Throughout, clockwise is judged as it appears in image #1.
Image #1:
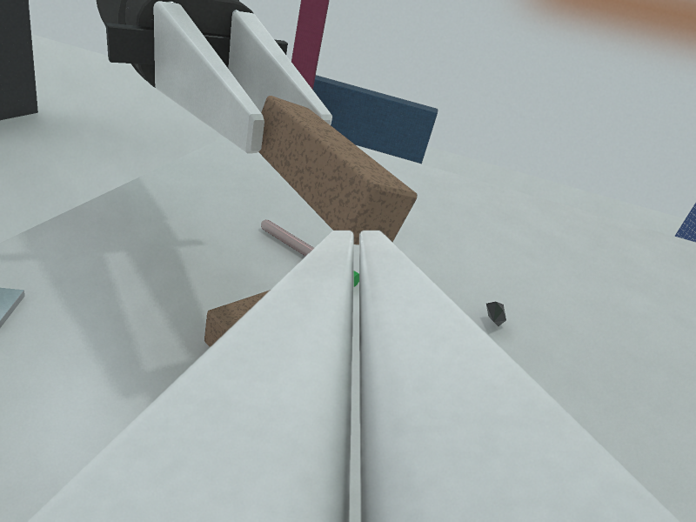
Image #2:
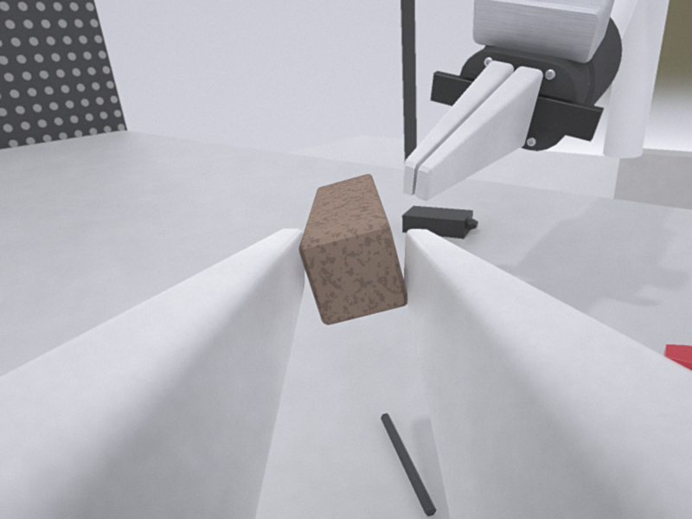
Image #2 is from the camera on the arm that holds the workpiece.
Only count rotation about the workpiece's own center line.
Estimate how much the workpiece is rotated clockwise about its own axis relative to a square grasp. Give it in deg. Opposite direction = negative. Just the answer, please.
15.5
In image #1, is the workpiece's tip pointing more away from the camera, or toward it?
toward
